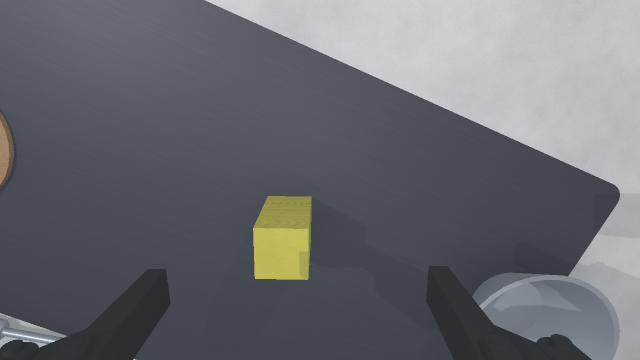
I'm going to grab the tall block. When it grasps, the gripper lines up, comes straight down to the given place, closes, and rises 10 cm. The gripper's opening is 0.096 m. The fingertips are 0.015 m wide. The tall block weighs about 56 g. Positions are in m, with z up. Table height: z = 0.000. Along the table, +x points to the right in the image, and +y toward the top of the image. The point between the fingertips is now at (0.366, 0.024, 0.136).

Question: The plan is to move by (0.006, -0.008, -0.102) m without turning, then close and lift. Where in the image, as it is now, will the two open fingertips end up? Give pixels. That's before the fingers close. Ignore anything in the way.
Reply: (241, 211) and (391, 209)

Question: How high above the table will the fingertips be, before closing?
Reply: 0.034 m

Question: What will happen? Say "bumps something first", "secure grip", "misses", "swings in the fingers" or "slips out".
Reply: slips out
